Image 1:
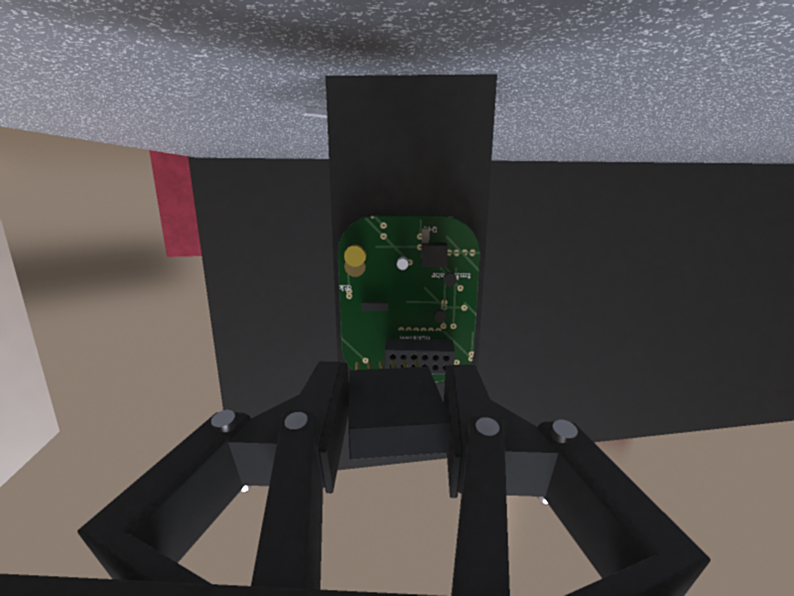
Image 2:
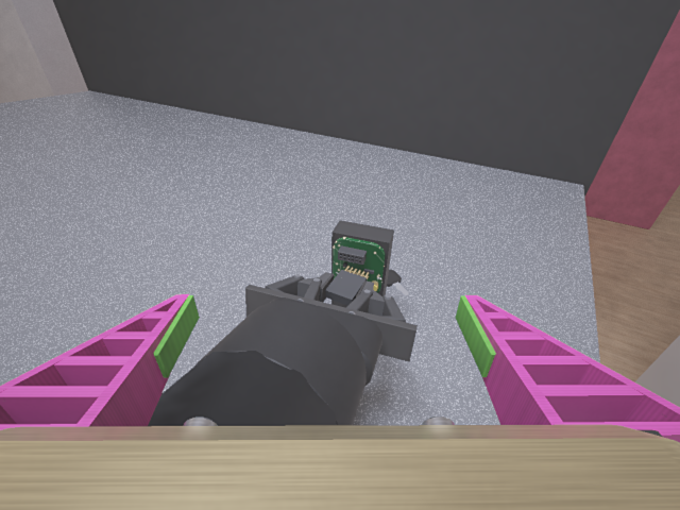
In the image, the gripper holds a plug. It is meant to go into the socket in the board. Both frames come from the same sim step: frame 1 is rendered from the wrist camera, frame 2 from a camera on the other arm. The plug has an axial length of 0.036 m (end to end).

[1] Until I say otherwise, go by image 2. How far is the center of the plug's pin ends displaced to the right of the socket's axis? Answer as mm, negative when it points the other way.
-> 10.4

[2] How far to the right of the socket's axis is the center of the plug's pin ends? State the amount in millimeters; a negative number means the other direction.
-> 10.4

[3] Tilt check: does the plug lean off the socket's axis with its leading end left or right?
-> Right

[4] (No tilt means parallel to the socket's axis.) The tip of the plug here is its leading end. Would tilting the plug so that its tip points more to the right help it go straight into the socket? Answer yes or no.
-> no

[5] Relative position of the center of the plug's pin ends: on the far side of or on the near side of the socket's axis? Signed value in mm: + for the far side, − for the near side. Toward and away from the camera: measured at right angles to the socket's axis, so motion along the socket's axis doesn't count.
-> 0.2

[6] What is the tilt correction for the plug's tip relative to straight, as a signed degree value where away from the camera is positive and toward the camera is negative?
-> +3°

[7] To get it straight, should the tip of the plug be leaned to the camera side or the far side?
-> Lean it 3° to the far side.

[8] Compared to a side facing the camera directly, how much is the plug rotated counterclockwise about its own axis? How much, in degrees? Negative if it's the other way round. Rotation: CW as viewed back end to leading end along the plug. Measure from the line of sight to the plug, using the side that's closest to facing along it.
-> 24
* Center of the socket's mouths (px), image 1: (419, 362)
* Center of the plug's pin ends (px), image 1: (386, 368)
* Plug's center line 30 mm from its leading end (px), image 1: (397, 426)
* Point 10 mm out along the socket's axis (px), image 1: (419, 376)
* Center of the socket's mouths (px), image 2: (350, 258)
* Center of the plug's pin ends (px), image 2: (358, 271)
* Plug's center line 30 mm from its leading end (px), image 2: (341, 294)
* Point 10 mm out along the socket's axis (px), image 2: (347, 265)
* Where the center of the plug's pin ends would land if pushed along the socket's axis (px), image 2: (361, 263)
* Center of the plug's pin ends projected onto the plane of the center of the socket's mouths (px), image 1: (389, 352)
